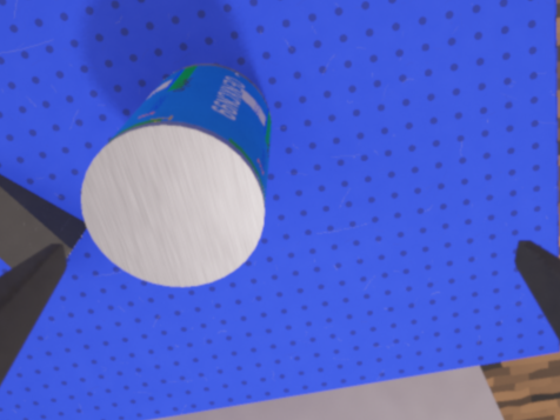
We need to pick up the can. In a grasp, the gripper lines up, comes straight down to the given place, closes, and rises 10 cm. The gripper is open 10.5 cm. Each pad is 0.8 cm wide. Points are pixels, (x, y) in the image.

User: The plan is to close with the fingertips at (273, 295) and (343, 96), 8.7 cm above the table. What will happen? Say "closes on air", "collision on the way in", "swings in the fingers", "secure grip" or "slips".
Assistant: closes on air
